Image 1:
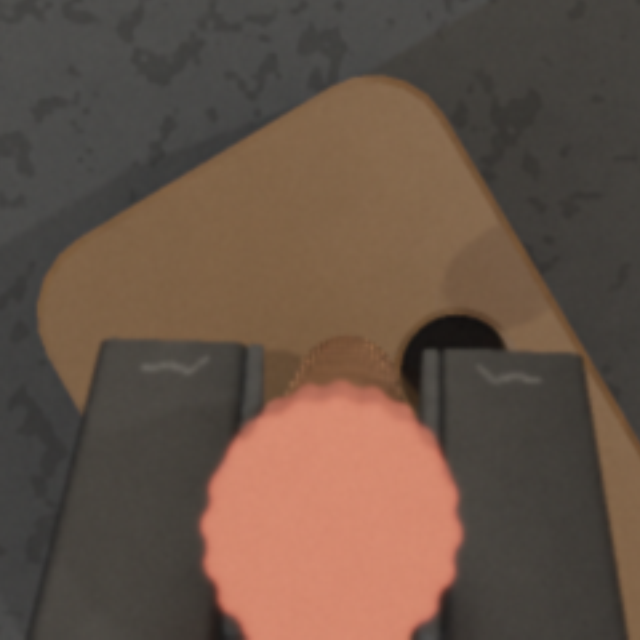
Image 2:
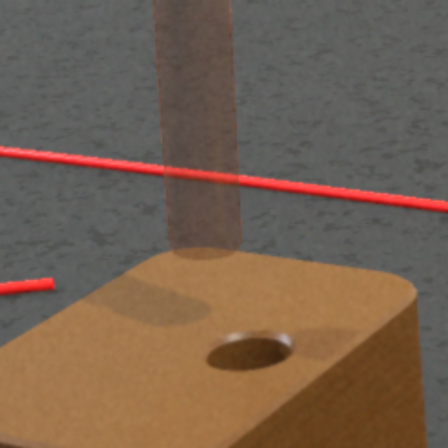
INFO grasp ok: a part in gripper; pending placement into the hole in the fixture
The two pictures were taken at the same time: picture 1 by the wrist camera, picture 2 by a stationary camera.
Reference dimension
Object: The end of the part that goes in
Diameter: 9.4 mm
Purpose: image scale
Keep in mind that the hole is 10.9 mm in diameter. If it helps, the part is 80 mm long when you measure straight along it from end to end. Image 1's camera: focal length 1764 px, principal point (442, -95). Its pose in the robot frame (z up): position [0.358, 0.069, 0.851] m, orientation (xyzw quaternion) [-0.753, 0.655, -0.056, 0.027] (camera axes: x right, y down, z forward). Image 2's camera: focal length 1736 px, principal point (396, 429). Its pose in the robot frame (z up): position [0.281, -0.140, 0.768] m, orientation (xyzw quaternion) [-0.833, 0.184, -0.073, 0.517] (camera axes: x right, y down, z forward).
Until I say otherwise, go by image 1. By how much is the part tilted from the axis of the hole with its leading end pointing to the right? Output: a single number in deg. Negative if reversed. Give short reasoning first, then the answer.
Leading end at (346, 388)
50 mm back along its center line: (339, 453)
If it were straight, that would be at (342, 514)
The difference has a component of 3.6 px to the left
At about 16.1 px/mm, that's 3.6 / 16.1 = 0.2 mm
Its back end leans asin(0.2 / 50) = 0° that way
Final answer: 0

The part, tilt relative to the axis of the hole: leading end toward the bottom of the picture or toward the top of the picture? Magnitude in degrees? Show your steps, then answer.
Leading end at (346, 388)
50 mm back along its center line: (339, 453)
If it were straight, that would be at (342, 514)
The difference has a component of 60.7 px toward the top of the picture
At about 16.58 px/mm, that's 60.7 / 16.58 = 3.7 mm
Its back end leans asin(3.7 / 50) = 4° that way, so its leading end points toward the bottom of the picture
Final answer: 4 degrees down

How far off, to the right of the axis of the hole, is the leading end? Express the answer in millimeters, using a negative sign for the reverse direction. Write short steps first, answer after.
Leading end at (346, 388), hole at (457, 372)
Gap along the axis ≈ 10.5 mm
Pushed straight in, it lands at (346, 371)
Its miss has a component of 110.3 px to the left
Scale that way ≈ 10.39 px/mm
Offset = 110.3 / 10.39 = 10.6 mm
Final answer: -10.6
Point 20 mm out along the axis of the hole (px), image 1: (470, 407)
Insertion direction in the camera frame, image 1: [-0.05, 0.11, 0.99]
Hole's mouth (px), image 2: (248, 350)
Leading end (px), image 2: (205, 249)
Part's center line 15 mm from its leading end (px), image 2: (199, 136)
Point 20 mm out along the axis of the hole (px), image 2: (230, 202)
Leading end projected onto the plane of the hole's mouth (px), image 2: (215, 323)
